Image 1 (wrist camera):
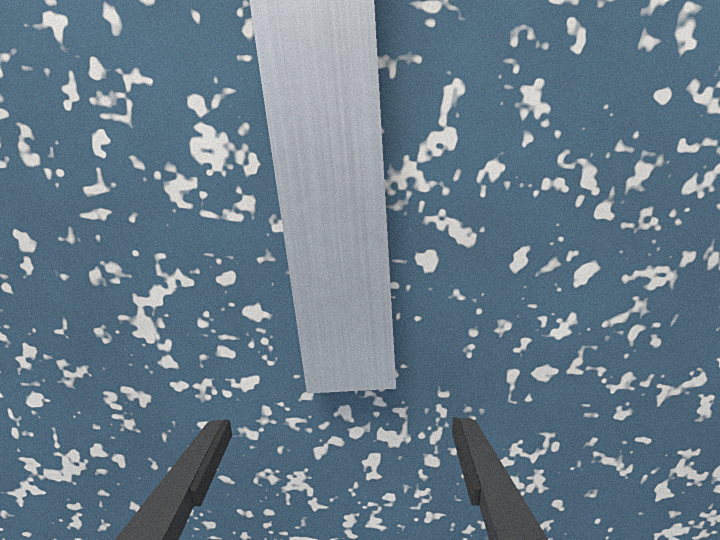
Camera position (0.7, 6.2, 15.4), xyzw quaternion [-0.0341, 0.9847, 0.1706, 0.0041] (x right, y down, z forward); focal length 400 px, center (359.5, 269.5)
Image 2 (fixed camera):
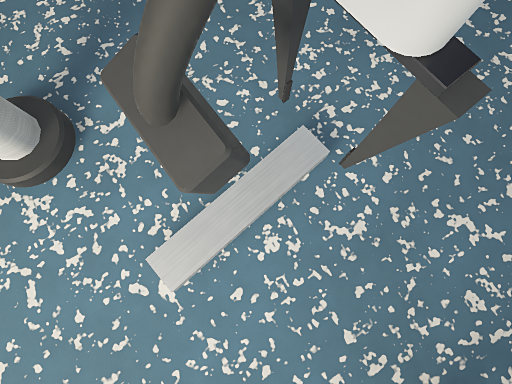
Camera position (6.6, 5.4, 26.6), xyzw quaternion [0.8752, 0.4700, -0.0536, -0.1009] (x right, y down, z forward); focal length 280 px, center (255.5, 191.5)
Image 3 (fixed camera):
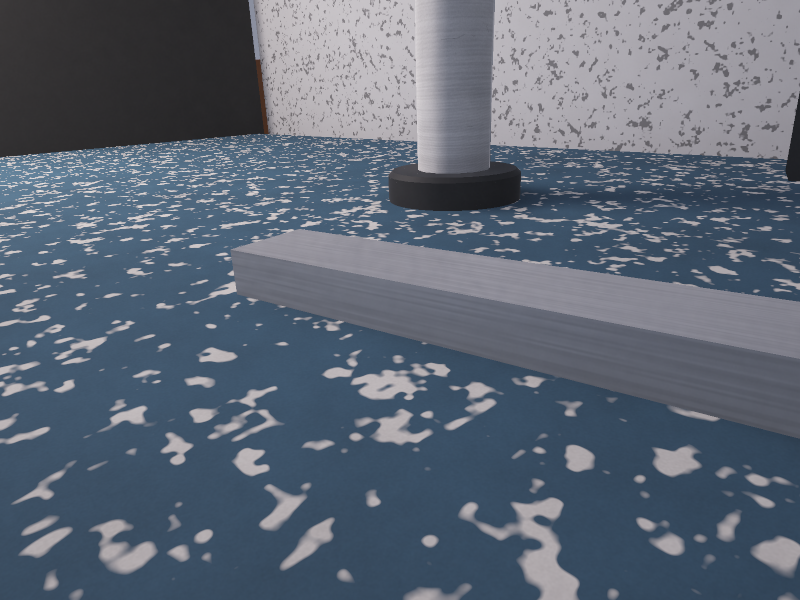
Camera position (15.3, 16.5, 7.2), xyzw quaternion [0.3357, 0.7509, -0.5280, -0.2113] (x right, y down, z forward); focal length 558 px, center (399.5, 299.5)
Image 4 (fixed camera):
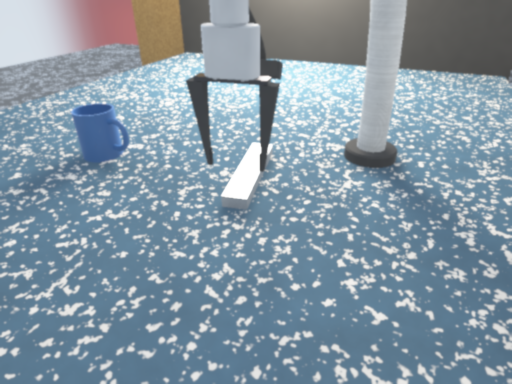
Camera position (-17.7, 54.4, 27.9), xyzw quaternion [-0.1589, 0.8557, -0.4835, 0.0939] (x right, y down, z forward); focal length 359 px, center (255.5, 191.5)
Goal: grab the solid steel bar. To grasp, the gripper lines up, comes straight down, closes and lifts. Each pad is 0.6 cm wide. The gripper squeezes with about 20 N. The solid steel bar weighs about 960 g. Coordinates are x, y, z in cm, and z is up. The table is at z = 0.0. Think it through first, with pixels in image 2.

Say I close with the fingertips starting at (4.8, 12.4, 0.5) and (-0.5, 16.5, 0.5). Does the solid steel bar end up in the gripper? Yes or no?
Open fingertips: (307, 198) and (308, 133)
Their height above the table: 0.5 cm
Way in: clear.
The fingers overlap it by 1.3 cm from their tips.
They meet a corner or a slope.
That's too steep for friction to hold.
Answer: No
